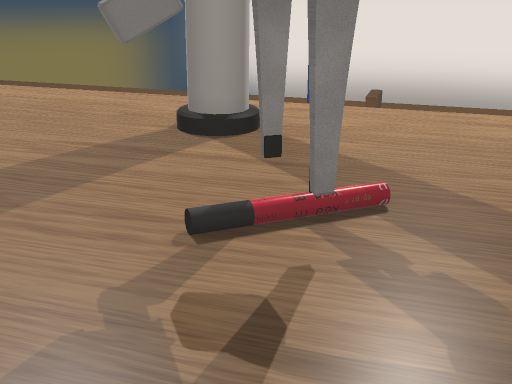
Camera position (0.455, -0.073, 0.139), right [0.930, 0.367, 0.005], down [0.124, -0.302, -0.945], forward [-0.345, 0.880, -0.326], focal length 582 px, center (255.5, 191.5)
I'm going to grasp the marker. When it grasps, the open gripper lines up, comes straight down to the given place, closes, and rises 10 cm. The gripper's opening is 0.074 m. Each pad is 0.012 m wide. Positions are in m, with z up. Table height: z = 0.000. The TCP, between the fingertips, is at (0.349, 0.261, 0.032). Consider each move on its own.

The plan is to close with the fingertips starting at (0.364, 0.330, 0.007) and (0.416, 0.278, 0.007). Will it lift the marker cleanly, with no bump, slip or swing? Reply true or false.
true

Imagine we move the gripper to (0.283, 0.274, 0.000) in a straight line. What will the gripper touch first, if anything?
The marker

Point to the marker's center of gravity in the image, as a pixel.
(292, 206)

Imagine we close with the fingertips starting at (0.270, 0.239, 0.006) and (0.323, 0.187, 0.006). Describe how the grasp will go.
It's held firmly, and lifts cleanly.

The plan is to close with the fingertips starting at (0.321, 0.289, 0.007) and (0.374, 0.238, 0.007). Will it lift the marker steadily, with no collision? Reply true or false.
true

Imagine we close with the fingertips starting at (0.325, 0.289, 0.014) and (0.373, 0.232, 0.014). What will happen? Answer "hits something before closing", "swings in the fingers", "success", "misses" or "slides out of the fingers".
slides out of the fingers

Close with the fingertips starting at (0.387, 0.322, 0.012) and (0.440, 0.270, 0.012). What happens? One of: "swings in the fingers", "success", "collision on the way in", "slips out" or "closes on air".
slips out

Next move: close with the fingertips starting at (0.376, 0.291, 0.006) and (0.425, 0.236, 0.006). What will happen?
A finger hits the marker on the way in.

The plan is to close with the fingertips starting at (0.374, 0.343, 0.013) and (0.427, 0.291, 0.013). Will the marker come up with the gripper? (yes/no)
no

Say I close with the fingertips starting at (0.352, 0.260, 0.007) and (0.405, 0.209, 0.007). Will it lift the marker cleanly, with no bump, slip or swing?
No
